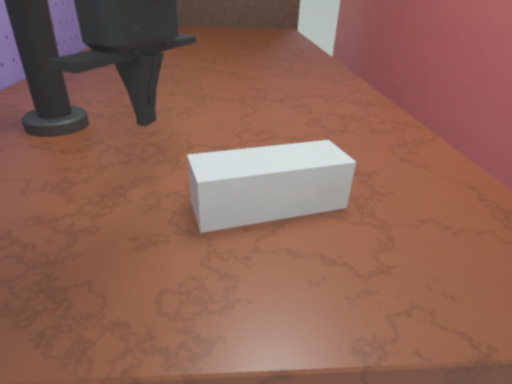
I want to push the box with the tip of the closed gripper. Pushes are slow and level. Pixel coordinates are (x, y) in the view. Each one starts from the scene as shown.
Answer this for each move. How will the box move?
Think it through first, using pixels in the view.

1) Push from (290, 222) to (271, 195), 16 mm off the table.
Center of mass: (270, 182)
The line of the push goes through the center of mass.
That leaves almost no lever to turn it.
Answer: It slides along with almost no turn.

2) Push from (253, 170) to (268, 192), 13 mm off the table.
Center of mass: (270, 182)
The line of the push goes through the center of mass.
That leaves almost no lever to turn it.
Answer: It slides along with almost no turn.

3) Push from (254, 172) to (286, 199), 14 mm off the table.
Center of mass: (270, 182)
Looking along the push, its line passes 9 mm left of the center of mass.
Pushing on the left turns it clockwise.
Answer: It slides, and turns clockwise by about 30° (seen from above).
